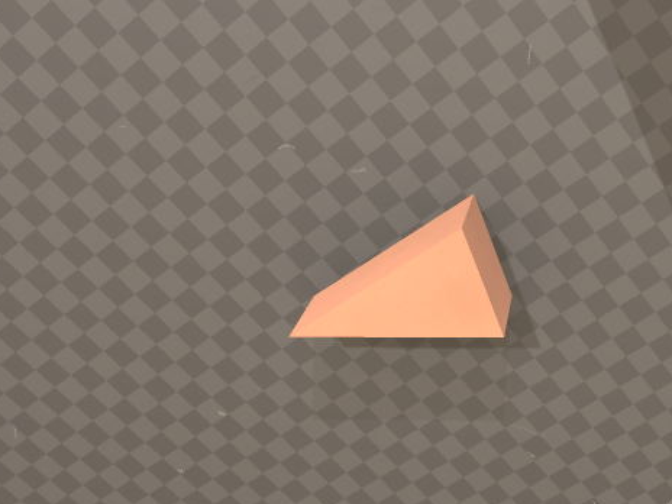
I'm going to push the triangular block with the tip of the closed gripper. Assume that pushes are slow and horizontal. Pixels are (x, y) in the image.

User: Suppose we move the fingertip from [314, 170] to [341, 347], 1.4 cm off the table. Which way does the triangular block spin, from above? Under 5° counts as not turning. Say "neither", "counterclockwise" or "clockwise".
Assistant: counterclockwise
